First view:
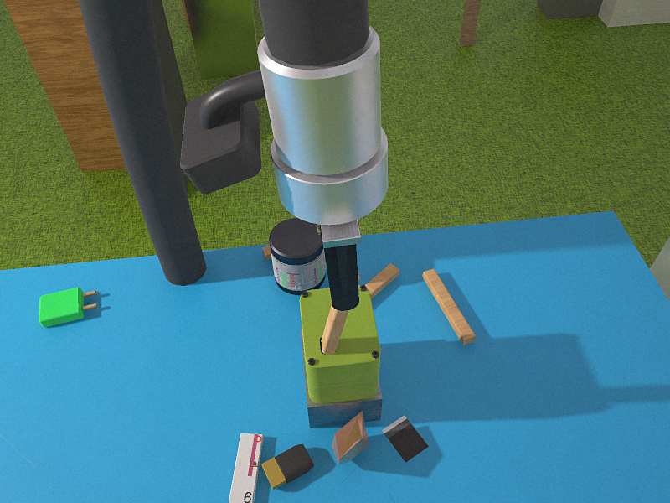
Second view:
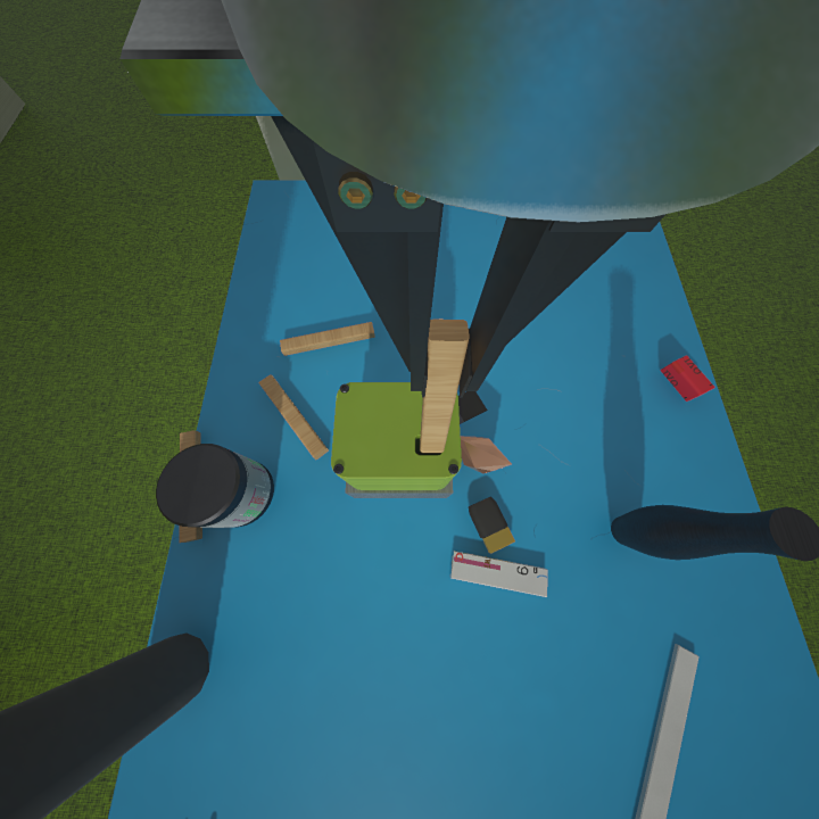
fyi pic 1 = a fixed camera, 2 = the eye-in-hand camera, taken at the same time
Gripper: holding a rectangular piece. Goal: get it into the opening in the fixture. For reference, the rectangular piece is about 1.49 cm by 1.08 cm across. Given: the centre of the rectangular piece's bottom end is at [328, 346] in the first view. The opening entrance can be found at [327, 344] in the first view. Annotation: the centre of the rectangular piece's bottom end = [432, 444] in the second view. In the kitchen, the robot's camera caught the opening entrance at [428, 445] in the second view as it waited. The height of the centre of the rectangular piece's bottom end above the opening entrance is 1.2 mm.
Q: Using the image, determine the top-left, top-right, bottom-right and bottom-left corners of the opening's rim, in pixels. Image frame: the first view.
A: [319, 337], [334, 335], [336, 352], [321, 354]
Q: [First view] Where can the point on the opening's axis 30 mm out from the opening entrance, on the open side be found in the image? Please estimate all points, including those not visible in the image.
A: [326, 324]
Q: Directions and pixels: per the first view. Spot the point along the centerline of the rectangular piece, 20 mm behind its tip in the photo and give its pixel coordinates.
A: [332, 332]
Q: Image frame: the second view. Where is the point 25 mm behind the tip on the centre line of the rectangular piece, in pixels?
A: [434, 425]
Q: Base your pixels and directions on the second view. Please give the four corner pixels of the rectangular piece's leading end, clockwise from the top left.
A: [419, 436], [443, 436], [444, 452], [420, 452]
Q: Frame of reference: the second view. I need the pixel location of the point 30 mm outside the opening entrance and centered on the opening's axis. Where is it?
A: [431, 431]
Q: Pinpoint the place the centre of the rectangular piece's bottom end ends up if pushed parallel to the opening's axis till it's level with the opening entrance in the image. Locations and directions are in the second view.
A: [431, 445]
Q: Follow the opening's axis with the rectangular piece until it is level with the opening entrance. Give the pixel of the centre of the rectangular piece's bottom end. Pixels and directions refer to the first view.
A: [328, 346]
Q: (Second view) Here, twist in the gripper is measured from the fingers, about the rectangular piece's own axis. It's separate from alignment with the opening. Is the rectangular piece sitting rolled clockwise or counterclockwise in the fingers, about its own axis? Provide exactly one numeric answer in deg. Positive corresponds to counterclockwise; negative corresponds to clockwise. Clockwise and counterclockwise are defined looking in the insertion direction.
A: 0.0
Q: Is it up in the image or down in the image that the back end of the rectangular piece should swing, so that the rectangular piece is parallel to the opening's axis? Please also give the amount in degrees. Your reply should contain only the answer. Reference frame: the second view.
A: 11.3 deg down
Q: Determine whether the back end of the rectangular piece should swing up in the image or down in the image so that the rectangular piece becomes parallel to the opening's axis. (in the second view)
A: Down
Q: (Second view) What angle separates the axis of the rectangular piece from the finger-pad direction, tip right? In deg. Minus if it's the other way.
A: -0.1
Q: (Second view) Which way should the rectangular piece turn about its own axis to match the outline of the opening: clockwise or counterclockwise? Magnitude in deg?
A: 0.0 deg
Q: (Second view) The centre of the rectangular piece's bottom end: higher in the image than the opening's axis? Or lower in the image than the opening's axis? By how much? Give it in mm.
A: 0 mm
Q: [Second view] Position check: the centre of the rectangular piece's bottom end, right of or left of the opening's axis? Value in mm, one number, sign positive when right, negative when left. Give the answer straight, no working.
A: 2
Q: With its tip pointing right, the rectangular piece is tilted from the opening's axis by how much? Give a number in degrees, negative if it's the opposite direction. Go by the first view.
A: -11.3
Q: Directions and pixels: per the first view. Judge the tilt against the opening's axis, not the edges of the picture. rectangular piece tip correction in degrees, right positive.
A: 11.3
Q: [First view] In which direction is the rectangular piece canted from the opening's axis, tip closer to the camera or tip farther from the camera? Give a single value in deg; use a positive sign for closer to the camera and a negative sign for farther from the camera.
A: 0.6
